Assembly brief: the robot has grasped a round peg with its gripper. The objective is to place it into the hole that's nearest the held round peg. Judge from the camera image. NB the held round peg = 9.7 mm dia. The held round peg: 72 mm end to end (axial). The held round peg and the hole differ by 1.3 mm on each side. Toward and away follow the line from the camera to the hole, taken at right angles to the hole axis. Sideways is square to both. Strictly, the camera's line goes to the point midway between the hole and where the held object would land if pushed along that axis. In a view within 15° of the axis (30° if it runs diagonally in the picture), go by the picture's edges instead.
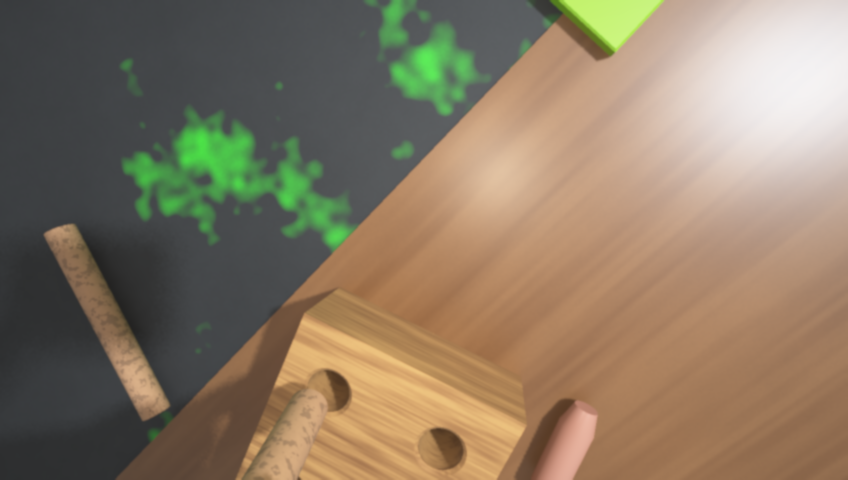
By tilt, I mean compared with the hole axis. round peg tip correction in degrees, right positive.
7

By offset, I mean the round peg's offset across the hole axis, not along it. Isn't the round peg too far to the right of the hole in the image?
No
